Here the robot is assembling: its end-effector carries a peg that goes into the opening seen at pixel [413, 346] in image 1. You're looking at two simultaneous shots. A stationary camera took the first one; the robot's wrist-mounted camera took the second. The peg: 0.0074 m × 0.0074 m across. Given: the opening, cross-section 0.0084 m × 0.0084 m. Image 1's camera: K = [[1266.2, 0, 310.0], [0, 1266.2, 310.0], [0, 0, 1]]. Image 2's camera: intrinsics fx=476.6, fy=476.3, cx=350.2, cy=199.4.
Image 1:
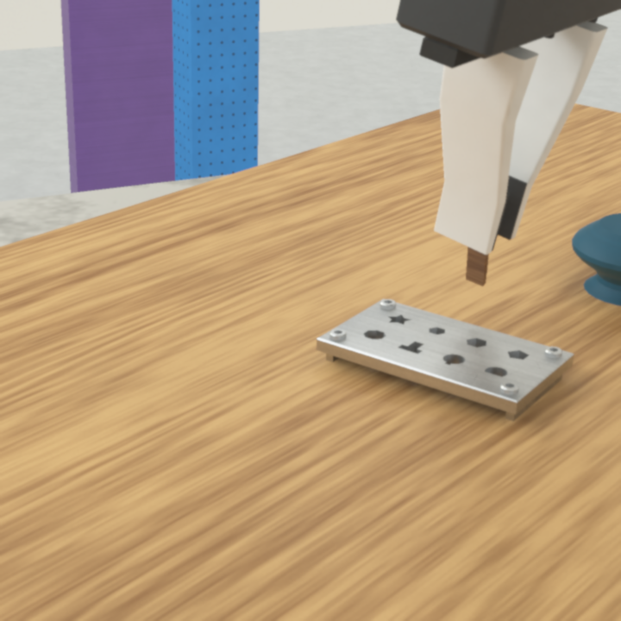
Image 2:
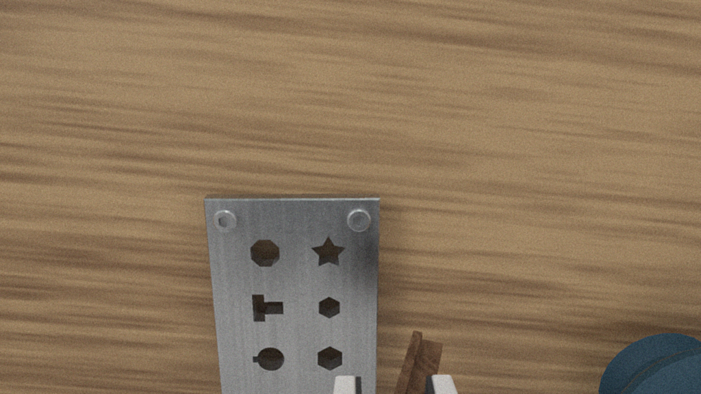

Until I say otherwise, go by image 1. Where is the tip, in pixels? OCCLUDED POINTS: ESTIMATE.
(479, 278)
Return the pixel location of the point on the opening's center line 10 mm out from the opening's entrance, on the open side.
(415, 321)
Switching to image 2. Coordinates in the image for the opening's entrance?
(268, 308)
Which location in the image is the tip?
(427, 343)
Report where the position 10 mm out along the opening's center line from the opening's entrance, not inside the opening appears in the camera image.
(262, 327)
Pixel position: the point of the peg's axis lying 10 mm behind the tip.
(420, 372)
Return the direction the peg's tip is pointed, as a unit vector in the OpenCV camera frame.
[0.31, -0.41, 0.86]
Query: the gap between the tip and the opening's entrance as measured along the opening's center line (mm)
13.3 mm
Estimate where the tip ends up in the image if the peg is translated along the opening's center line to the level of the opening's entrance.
(419, 315)
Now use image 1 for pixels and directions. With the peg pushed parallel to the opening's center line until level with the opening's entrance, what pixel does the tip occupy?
(476, 310)
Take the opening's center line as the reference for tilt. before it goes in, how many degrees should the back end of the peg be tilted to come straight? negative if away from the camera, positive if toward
-21°
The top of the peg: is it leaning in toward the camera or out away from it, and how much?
In toward the camera, 21 degrees
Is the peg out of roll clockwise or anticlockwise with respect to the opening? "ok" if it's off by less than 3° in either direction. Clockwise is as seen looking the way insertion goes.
ok
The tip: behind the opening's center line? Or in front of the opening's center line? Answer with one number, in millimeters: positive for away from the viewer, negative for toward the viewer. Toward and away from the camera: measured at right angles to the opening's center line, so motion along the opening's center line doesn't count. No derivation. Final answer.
36.0
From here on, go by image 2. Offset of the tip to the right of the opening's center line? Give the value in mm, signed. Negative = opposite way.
41.9
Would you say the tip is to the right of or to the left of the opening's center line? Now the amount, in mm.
right, 41.9 mm
